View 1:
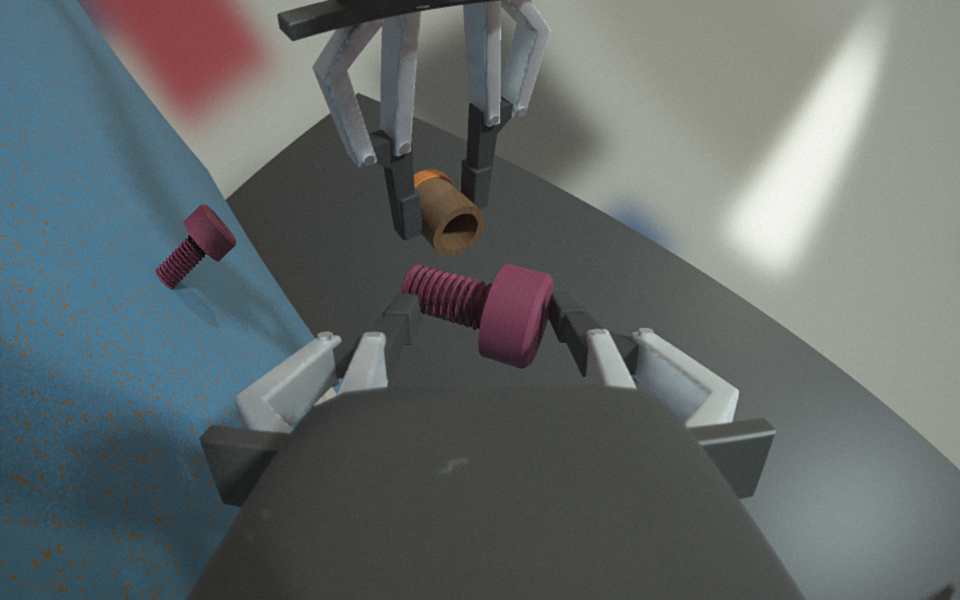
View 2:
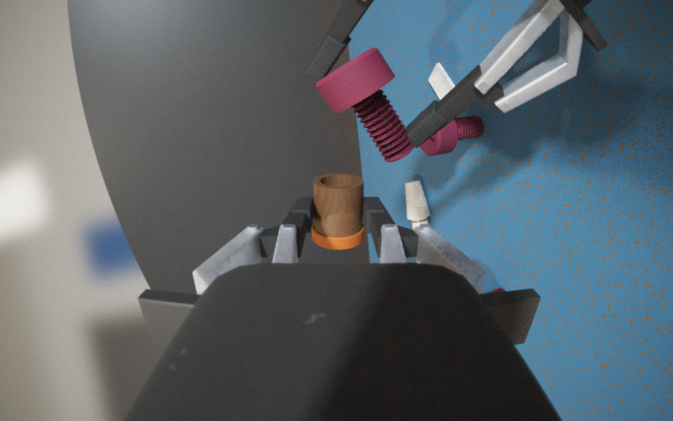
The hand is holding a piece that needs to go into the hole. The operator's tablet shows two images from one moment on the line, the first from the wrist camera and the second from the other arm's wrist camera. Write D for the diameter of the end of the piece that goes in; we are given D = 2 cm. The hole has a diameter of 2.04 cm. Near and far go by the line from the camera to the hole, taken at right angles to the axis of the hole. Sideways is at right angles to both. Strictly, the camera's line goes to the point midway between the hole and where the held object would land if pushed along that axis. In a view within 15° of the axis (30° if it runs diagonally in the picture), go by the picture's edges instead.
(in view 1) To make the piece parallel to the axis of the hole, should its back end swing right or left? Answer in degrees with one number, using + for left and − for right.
+31
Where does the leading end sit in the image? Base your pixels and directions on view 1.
(411, 286)
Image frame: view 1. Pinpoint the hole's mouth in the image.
(459, 232)
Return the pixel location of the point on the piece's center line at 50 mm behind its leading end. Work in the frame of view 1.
(524, 318)
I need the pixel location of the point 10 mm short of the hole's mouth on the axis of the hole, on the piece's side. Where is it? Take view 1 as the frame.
(471, 243)
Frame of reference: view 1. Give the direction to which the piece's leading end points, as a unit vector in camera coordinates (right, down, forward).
[-0.92, -0.26, 0.28]
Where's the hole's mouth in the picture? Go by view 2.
(338, 180)
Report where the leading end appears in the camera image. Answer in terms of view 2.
(400, 152)
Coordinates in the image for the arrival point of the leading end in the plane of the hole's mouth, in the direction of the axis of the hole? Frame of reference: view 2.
(398, 180)
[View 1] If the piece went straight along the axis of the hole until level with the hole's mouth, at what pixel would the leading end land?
(394, 264)
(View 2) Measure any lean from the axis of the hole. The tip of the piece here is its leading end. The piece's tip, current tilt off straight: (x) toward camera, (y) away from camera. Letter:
y
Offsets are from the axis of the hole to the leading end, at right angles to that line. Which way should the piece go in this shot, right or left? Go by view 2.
It should go left.
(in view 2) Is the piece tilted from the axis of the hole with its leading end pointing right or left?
Right
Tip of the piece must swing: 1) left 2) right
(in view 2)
1
